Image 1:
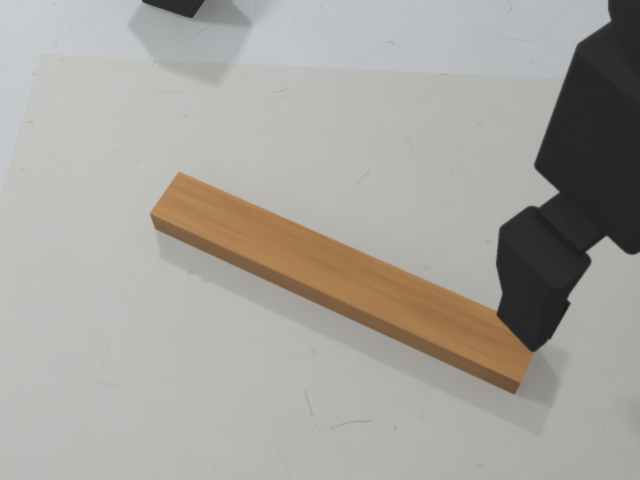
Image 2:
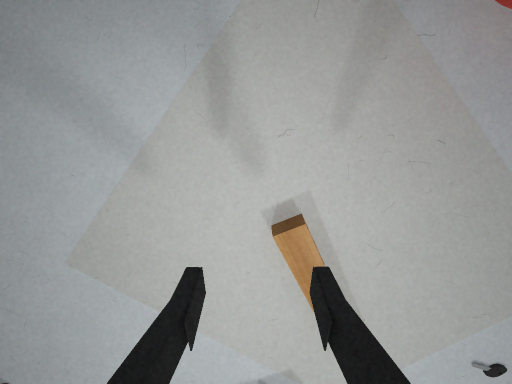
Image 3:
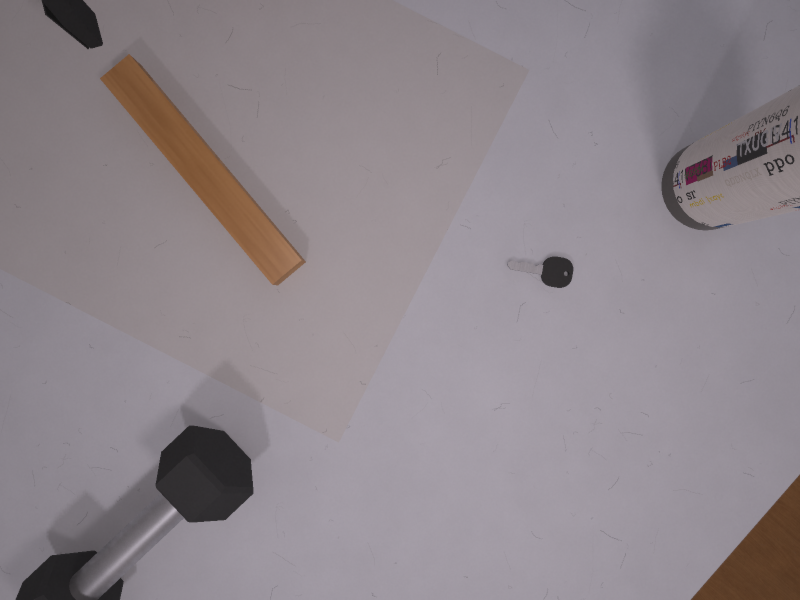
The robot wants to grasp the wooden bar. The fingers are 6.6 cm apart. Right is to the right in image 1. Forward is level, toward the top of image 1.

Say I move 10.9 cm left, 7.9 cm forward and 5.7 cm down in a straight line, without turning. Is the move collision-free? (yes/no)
no
